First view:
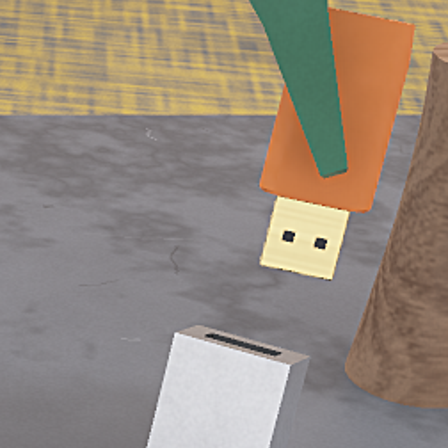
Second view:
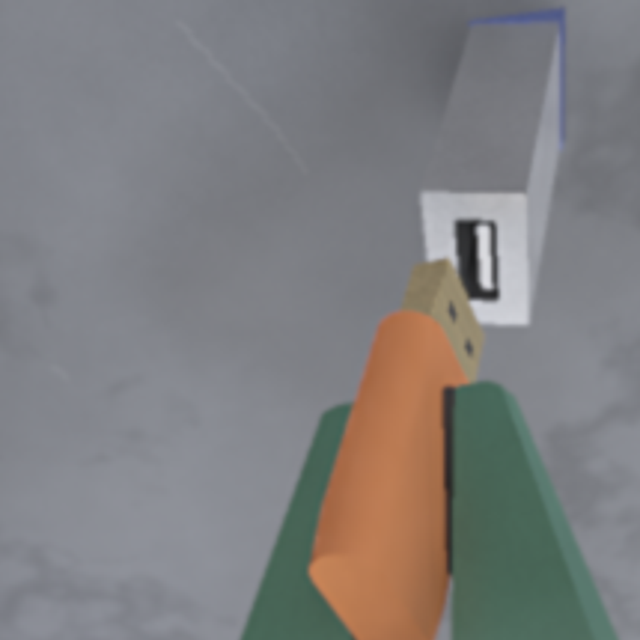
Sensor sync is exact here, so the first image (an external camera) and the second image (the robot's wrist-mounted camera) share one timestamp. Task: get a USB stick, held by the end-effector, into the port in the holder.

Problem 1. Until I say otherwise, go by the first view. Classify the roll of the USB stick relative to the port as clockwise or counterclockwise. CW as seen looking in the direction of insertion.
Counterclockwise
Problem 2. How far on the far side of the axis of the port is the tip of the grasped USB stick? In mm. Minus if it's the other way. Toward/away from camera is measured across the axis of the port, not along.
0
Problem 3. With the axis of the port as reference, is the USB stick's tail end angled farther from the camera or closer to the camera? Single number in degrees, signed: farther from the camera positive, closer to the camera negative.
0.0
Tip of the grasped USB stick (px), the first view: [295, 271]
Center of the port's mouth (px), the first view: [243, 344]
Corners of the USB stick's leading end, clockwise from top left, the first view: [259, 261], [331, 277], [332, 281], [259, 265]
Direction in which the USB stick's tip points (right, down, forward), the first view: [-0.19, 0.95, 0.26]
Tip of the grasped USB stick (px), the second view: [450, 300]
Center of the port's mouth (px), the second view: [477, 261]
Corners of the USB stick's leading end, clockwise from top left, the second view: [412, 263], [449, 255], [485, 336], [450, 342]
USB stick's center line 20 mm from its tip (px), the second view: [418, 426]
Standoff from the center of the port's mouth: 14 mm
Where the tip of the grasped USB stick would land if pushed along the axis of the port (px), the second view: [468, 226]
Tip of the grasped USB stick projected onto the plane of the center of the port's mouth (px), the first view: [274, 352]
